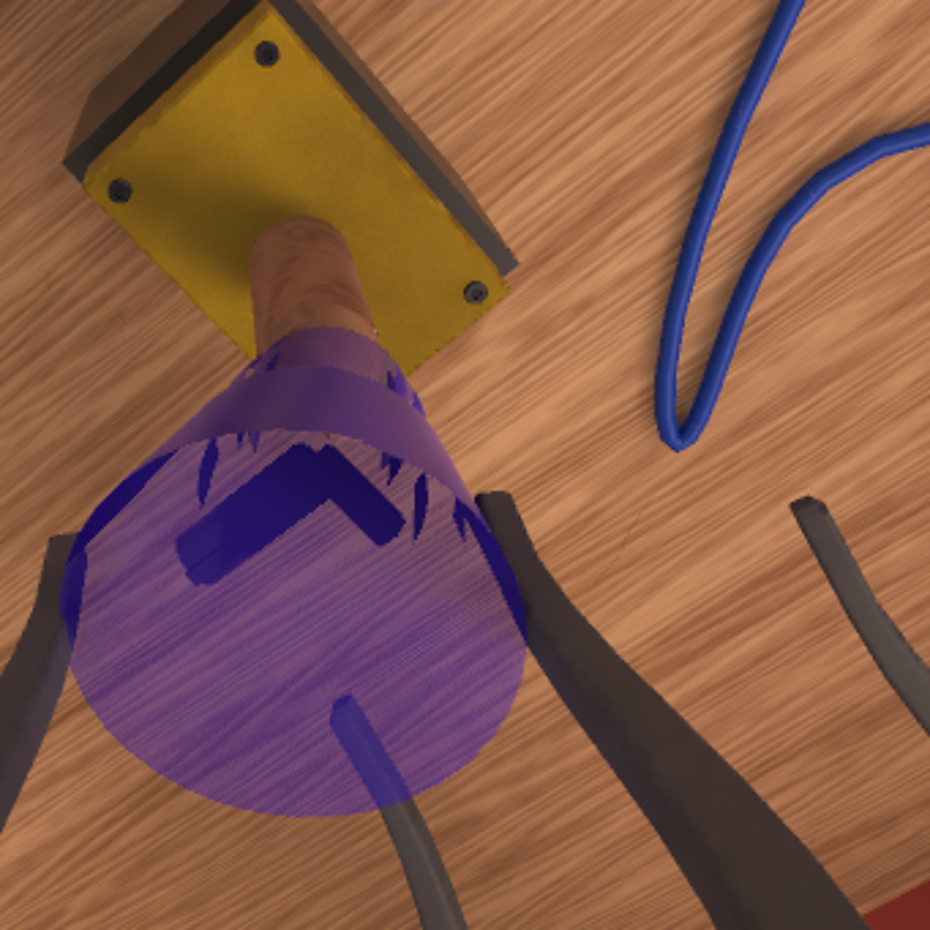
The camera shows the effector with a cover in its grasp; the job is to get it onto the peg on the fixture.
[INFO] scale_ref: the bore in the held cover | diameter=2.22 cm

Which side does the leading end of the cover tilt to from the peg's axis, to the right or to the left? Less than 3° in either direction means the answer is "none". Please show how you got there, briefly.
Leading end at (327, 400)
50 mm back along its center line: (298, 571)
If it were straight, that would be at (360, 562)
The difference has a component of 62.4 px to the left
At about 8.04 px/mm, that's 62.4 / 8.04 = 7.8 mm
Its tail end leans asin(7.8 / 50) = 9° that way, so its leading end points to the right
=> right
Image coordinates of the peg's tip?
(321, 367)
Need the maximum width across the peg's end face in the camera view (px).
102 px
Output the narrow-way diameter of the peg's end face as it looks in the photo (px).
93 px
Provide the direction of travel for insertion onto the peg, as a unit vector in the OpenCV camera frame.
[-0.01, -0.44, 0.90]
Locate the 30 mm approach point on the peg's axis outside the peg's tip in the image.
(337, 445)
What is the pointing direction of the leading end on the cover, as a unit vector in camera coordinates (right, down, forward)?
[0.14, -0.46, 0.87]
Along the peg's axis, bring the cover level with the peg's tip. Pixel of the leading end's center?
(321, 369)
